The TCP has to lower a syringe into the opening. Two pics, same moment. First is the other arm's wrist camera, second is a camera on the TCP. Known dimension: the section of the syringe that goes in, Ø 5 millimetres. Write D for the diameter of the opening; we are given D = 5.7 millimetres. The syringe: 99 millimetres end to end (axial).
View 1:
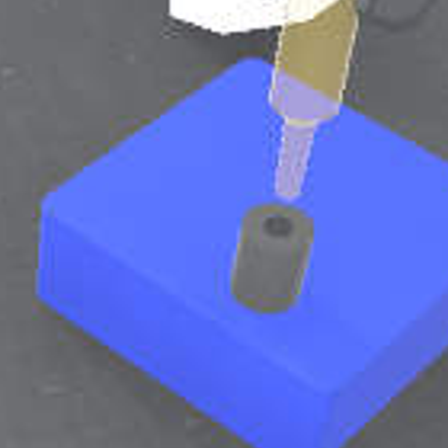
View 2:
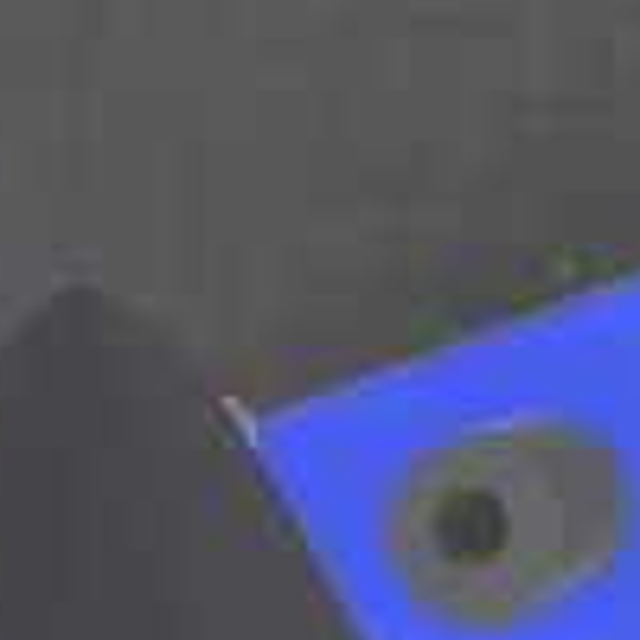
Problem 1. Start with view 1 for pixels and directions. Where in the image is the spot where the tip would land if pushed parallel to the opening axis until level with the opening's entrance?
(268, 273)

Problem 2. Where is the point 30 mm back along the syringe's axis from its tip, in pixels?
(317, 32)

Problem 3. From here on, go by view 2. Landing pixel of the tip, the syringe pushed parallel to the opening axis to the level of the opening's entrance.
(339, 404)

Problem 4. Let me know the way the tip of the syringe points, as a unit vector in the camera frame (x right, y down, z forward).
[0.43, -0.20, 0.88]

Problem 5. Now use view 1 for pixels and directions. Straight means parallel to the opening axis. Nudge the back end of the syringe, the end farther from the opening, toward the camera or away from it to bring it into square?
Toward the camera

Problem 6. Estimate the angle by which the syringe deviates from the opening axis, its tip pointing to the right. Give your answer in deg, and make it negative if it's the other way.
+1

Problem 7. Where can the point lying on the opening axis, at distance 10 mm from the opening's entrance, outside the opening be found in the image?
(288, 184)

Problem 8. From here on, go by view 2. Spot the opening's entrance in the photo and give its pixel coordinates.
(470, 527)

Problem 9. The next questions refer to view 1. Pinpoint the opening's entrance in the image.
(278, 226)

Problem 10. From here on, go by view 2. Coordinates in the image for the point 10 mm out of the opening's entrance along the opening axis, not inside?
(418, 547)

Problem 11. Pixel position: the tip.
(226, 430)

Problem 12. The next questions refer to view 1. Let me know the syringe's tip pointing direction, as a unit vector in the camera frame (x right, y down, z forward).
[-0.03, 0.69, 0.72]

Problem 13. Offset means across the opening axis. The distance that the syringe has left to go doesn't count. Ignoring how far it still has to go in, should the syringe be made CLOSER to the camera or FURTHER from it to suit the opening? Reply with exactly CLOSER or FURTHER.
FURTHER

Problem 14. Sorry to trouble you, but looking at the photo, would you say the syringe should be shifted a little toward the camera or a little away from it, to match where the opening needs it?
away

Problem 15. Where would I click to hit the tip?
(286, 192)
